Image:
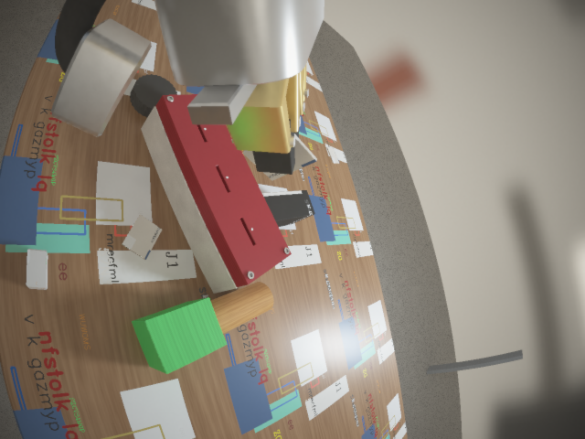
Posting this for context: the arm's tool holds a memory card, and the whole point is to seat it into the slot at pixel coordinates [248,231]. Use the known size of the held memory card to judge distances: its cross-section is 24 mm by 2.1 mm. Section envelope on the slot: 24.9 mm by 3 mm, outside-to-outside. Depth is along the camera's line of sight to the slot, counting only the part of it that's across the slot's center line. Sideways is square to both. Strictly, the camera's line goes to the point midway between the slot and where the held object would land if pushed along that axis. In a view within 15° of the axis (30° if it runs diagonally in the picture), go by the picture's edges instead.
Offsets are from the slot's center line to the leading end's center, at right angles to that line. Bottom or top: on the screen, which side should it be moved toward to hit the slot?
bottom
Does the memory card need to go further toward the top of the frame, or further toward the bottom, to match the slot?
Further toward the bottom
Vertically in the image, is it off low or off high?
High
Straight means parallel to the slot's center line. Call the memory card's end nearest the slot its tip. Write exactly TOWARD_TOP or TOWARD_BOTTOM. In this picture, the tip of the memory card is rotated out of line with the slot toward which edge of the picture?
TOWARD_TOP
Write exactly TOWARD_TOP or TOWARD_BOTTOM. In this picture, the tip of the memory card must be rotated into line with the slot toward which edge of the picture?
TOWARD_BOTTOM
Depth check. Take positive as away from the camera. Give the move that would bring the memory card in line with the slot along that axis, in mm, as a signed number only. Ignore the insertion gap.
+35
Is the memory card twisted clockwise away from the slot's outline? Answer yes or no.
No
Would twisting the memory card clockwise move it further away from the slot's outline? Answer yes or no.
No
